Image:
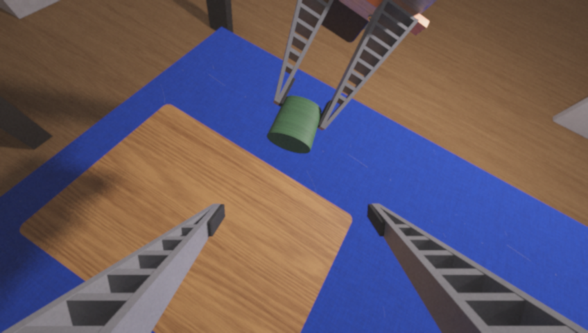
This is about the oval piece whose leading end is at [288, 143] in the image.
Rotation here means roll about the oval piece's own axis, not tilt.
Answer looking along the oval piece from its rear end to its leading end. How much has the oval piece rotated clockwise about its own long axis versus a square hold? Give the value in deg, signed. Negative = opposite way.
12

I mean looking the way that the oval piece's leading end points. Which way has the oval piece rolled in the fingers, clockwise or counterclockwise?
clockwise
